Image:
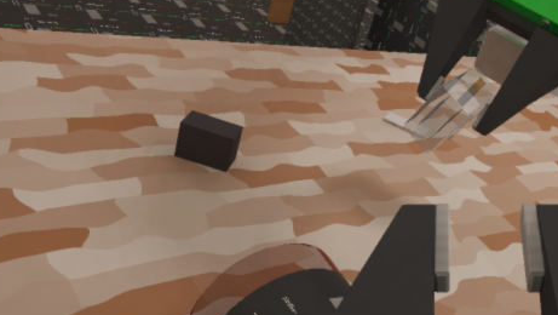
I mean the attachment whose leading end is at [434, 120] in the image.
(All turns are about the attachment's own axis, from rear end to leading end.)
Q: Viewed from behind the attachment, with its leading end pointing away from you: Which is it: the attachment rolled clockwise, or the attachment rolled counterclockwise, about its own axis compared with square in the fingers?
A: counterclockwise
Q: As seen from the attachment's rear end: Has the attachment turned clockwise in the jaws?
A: no
